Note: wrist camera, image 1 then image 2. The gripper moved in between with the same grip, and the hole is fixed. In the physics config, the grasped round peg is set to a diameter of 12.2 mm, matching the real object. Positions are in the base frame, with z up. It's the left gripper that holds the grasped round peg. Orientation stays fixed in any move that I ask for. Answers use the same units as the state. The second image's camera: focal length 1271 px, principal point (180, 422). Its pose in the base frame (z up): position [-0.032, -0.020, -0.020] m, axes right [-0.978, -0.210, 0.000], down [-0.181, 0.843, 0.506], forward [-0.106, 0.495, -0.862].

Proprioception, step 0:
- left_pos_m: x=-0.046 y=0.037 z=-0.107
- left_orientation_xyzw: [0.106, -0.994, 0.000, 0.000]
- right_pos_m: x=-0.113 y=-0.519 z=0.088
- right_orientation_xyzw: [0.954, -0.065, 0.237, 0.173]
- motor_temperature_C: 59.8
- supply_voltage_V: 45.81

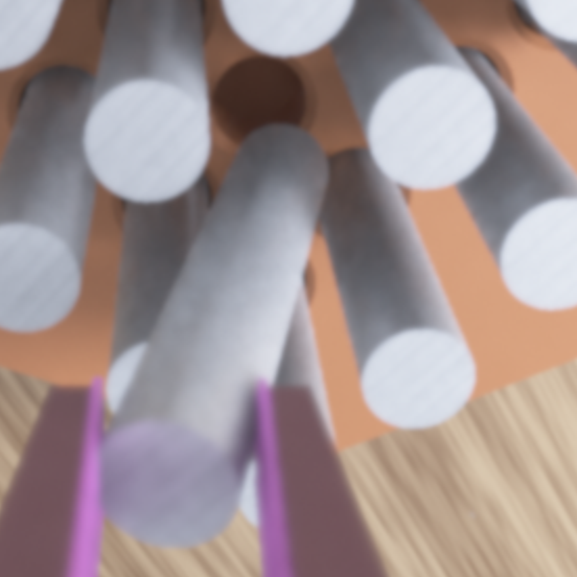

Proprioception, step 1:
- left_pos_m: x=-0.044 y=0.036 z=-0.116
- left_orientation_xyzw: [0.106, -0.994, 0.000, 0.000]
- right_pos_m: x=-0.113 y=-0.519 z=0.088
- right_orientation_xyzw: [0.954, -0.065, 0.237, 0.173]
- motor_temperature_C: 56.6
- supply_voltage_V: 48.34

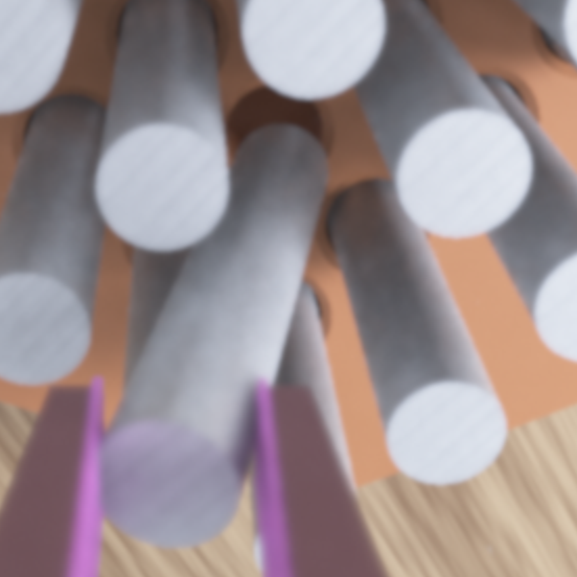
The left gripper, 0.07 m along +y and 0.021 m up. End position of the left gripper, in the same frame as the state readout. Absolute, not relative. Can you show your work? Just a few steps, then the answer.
Now at x=-0.044 y=0.036 z=-0.116
Move by x=0.000 y=0.070 z=0.021
x: -0.044 + 0.000 = -0.044
y: 0.036 + 0.070 = 0.106
z: -0.116 + 0.021 = -0.095
=> x=-0.044 y=0.106 z=-0.095

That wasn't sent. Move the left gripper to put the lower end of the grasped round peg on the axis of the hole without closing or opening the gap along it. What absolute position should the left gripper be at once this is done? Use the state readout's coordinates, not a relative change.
x=-0.044 y=0.036 z=-0.116
